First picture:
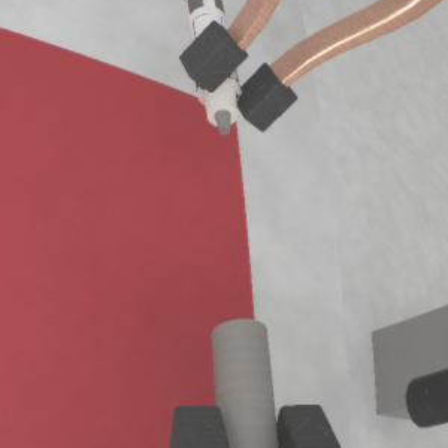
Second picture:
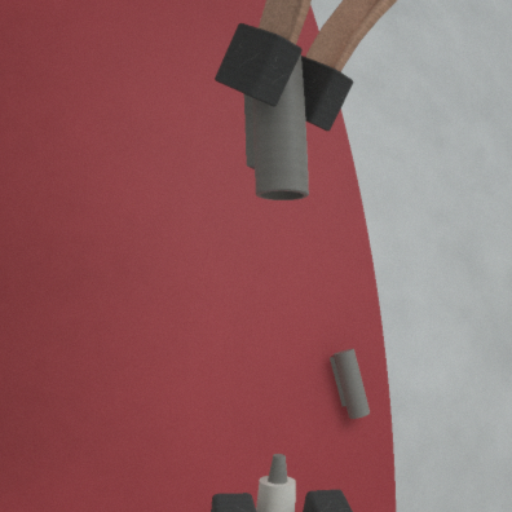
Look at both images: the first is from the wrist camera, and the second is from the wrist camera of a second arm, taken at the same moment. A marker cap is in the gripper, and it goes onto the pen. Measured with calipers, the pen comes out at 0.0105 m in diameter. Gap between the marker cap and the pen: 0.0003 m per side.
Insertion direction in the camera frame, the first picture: [0.02, -0.85, 0.53]
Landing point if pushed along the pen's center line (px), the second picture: (277, 452)
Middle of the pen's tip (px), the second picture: (279, 455)

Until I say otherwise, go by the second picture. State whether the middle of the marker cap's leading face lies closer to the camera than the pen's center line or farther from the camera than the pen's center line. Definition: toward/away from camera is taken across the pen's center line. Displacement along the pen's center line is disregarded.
Farther

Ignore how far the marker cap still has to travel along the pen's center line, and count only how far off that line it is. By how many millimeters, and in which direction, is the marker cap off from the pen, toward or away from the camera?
3.0 mm away from the camera
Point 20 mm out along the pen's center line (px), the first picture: (232, 180)
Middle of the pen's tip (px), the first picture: (225, 131)
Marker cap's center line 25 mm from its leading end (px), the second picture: (278, 104)
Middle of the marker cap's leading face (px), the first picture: (239, 331)
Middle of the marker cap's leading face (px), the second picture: (282, 195)
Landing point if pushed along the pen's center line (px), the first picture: (217, 135)
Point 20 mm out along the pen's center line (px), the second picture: (282, 377)
